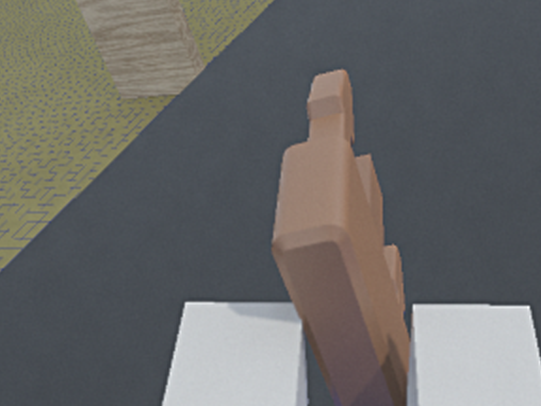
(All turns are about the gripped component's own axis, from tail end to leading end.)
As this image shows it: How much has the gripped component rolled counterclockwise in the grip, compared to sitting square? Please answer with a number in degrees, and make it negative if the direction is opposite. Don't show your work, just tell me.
+16
